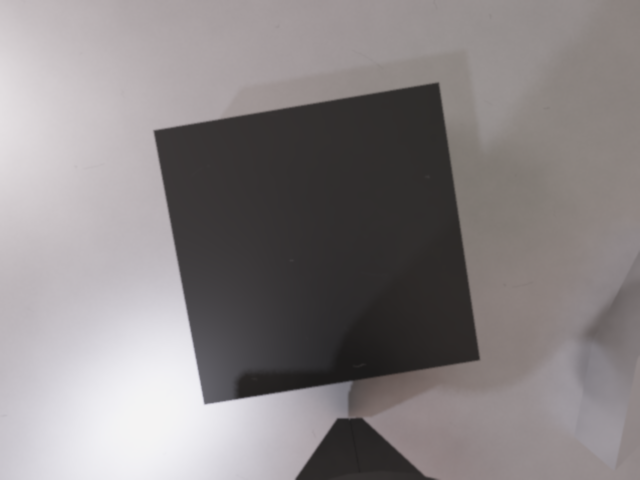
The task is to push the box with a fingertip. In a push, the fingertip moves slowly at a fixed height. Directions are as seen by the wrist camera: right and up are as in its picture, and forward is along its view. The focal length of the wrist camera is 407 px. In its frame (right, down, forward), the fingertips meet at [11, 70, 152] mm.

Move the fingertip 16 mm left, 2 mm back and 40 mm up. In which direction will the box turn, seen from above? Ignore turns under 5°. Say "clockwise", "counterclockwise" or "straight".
clockwise

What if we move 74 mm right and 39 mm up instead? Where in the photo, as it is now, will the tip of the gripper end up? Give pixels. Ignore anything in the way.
[546, 321]

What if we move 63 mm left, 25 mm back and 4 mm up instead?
[152, 450]

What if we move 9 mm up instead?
[349, 403]

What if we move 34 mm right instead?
[439, 427]
